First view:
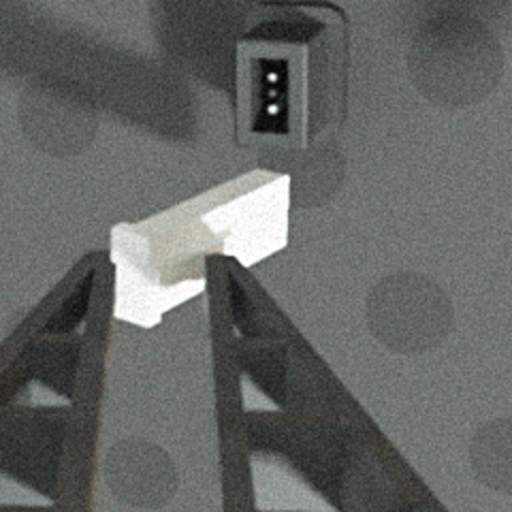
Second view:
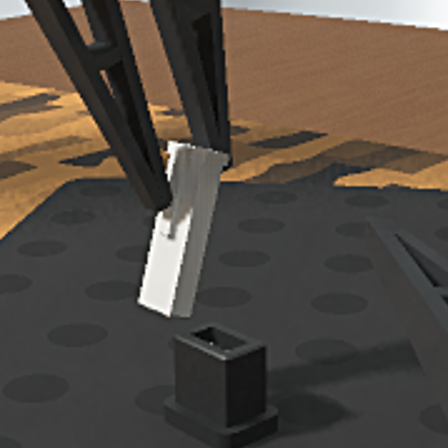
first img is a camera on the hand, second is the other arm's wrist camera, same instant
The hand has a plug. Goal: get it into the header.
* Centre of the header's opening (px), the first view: [269, 96]
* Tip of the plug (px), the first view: [272, 206]
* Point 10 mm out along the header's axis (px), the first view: [248, 116]
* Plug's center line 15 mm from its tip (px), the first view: [202, 241]
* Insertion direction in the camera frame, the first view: [0.29, -0.34, 0.89]
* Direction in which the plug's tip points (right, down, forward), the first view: [0.58, -0.31, 0.75]
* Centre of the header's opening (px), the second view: [219, 338]
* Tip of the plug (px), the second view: [163, 311]
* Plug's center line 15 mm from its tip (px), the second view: [182, 225]
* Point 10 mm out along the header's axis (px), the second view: [218, 281]
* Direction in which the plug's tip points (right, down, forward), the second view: [-0.21, 0.97, 0.10]
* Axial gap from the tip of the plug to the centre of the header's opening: 0.9 mm
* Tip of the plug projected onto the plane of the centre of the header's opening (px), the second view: [164, 316]
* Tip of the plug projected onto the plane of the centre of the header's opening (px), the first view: [274, 203]
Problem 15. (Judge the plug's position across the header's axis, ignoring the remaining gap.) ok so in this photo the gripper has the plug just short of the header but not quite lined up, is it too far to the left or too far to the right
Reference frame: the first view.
too far to the right
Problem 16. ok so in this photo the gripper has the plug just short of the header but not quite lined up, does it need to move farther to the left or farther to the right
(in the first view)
farther to the left
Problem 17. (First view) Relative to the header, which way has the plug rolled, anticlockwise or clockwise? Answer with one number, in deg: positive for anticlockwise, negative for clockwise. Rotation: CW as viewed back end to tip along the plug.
-2.8
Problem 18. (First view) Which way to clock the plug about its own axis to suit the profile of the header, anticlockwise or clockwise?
Anticlockwise
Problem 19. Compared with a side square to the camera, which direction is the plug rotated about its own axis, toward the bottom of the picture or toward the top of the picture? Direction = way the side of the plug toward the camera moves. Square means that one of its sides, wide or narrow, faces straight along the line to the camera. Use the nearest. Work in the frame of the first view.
Down
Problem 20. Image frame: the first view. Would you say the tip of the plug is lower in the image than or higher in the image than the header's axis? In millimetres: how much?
13.7 mm lower
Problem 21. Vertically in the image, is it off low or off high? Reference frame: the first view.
Low
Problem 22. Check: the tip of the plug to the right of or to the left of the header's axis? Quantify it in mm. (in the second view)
9.2 mm left
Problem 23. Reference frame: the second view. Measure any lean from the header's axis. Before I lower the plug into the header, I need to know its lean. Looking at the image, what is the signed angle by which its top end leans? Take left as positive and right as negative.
-13.8°
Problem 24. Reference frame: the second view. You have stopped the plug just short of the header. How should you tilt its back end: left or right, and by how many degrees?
Left, 13.8°
